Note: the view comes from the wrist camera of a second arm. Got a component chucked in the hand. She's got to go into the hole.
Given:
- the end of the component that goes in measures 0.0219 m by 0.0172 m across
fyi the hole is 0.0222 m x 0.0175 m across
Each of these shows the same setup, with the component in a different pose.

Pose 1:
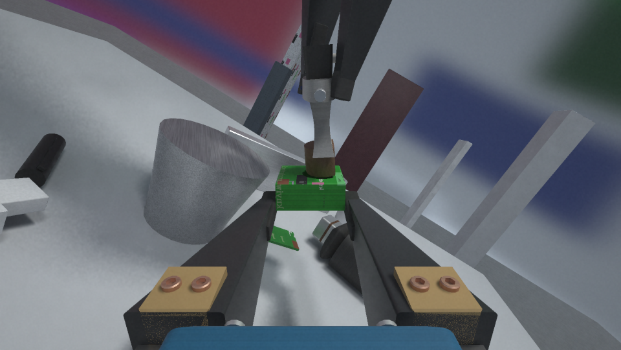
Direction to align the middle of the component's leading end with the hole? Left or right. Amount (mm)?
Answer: left, 1.8 mm

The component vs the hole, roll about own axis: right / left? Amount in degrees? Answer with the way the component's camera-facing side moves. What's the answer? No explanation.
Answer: left, 1.7°

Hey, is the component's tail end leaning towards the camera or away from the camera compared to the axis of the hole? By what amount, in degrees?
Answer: towards, 5.1°

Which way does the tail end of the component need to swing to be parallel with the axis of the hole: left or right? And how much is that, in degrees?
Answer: right, 3.6°

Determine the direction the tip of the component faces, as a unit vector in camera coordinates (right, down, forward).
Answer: [0.07, 0.92, 0.38]

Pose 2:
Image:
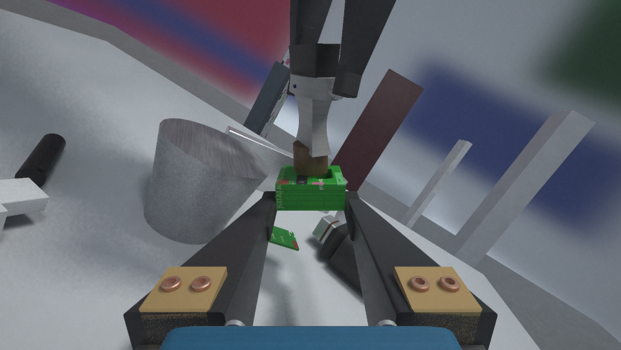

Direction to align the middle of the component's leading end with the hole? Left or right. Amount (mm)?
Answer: right, 5.5 mm

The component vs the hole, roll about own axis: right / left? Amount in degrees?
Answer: right, 21.1°

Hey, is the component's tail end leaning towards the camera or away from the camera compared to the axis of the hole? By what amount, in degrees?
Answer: towards, 5.0°

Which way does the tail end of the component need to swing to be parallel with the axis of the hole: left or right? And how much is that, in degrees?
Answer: left, 0.1°

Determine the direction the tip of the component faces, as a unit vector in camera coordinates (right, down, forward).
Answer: [0.00, 0.93, 0.38]

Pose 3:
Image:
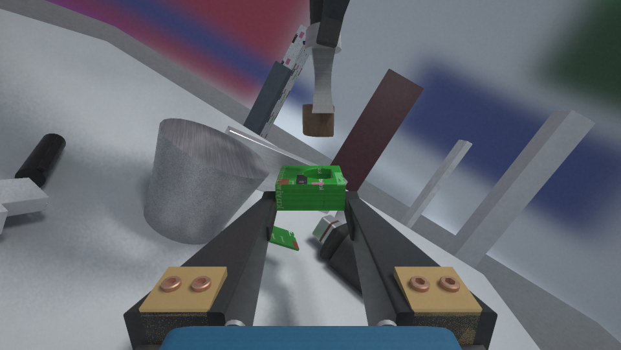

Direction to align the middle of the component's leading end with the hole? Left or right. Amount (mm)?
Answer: 0.0 mm

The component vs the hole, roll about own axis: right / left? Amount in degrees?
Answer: 0.0°

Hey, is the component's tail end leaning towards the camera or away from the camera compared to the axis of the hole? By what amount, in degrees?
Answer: 0.0°

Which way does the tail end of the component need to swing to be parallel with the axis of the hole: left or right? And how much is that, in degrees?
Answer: 0.0°

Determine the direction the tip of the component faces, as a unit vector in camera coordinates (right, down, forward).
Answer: [0.00, 0.96, 0.30]

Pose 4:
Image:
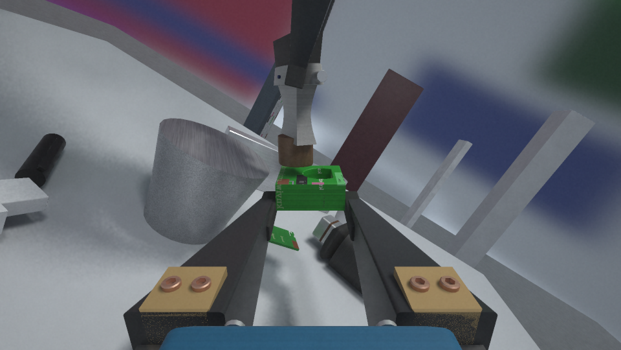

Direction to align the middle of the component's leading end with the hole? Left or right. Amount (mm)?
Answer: right, 14.3 mm

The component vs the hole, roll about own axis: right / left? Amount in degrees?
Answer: right, 23.7°

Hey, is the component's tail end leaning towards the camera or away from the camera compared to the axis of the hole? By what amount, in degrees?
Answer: away, 1.1°

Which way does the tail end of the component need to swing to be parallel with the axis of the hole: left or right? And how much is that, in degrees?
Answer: left, 0.1°

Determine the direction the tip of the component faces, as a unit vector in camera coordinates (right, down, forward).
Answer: [0.00, 0.96, 0.28]

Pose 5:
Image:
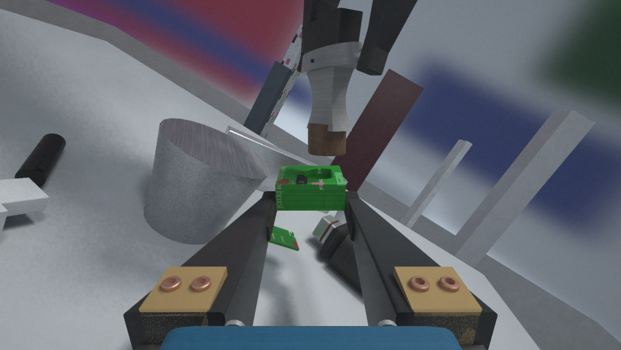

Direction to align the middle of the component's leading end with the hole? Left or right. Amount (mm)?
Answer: left, 3.4 mm

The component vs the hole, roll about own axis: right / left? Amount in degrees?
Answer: right, 27.0°

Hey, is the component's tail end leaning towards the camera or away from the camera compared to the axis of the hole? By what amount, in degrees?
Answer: away, 4.5°

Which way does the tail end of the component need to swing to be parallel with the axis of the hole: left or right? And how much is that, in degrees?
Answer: 0.0°

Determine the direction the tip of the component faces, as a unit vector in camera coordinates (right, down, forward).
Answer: [0.00, 0.98, 0.22]

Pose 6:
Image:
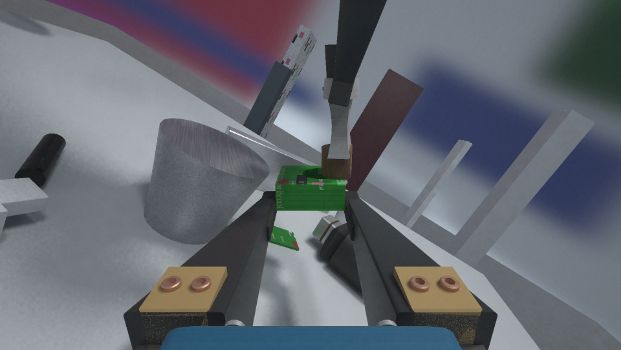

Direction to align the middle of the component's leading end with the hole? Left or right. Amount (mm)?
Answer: left, 11.2 mm

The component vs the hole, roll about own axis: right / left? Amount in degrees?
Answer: left, 10.2°

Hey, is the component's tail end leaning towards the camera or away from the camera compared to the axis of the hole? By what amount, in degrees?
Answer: towards, 0.6°

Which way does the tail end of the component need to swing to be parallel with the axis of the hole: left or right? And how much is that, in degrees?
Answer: right, 0.6°

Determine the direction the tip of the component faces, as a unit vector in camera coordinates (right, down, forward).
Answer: [0.01, 0.95, 0.31]
